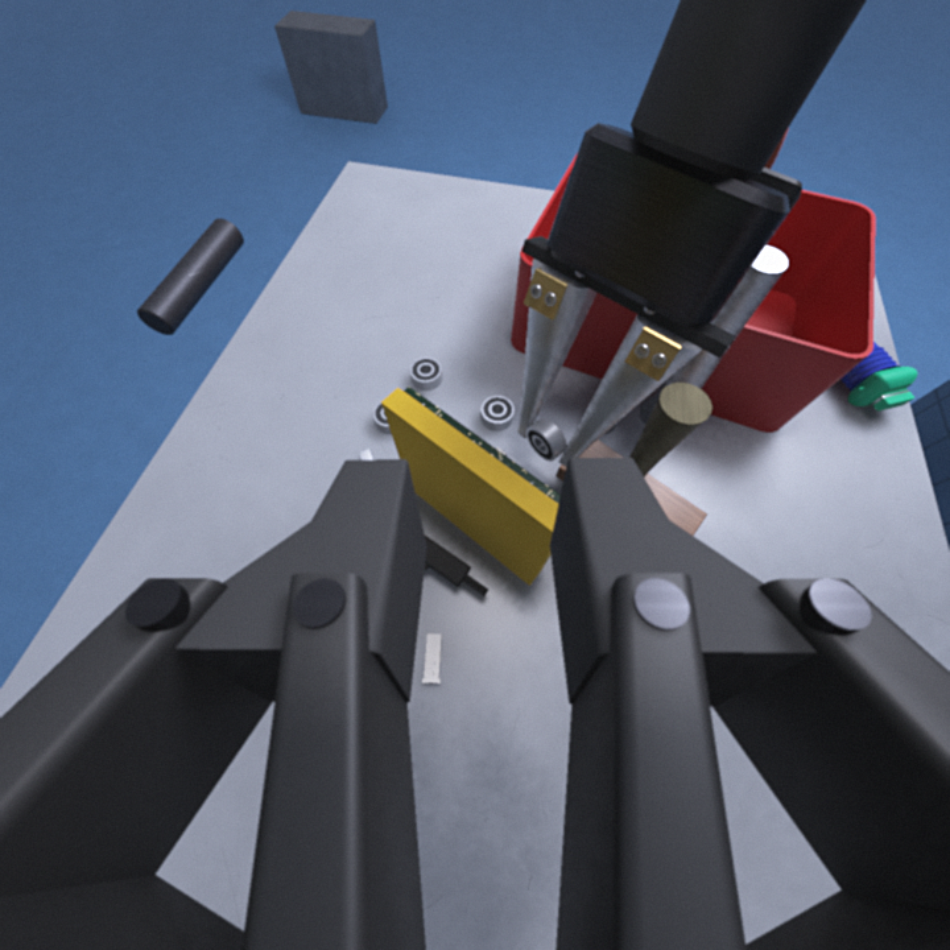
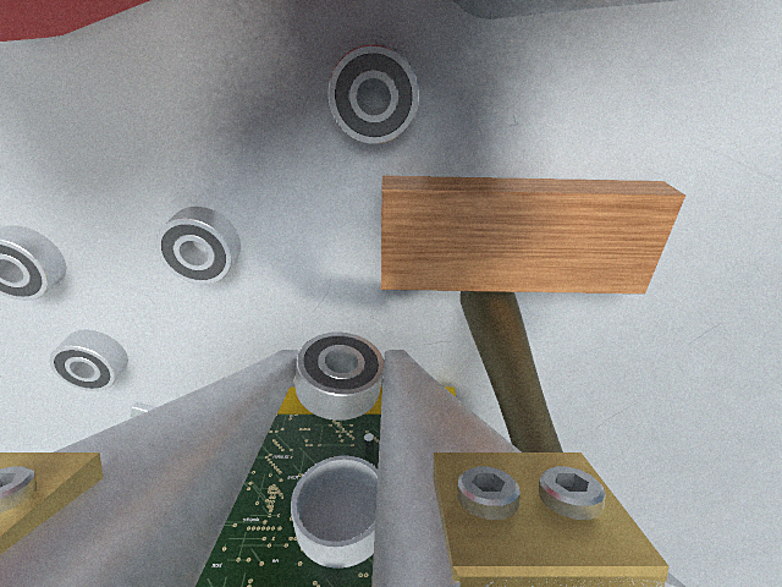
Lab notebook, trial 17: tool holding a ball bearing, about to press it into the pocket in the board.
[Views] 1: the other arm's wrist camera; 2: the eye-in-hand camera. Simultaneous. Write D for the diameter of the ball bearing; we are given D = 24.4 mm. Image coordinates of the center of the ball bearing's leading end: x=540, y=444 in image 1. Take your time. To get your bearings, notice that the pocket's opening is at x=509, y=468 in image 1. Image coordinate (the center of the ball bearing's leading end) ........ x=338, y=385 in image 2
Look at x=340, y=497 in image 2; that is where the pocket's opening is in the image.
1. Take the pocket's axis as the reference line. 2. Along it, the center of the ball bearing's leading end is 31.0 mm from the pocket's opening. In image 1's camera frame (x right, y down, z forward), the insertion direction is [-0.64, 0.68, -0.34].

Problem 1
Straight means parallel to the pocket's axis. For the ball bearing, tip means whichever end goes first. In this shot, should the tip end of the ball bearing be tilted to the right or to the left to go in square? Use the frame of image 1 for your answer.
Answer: It should be tilted to the right.
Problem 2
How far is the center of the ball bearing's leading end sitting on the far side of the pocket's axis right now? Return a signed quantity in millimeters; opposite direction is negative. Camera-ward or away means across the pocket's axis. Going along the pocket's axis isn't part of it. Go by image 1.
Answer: 15.1
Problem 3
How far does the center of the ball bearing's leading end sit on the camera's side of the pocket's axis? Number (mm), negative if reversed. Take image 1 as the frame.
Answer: -15.1
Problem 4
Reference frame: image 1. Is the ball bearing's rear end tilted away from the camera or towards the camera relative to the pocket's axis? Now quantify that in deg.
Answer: 5 degrees towards
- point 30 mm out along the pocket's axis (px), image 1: x=543, y=431
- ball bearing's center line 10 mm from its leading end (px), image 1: x=552, y=435
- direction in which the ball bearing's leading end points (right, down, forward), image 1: [-0.76, 0.59, -0.26]
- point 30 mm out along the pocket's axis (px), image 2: x=332, y=431
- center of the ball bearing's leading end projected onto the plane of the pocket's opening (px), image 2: x=344, y=452
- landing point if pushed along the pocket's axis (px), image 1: x=507, y=481
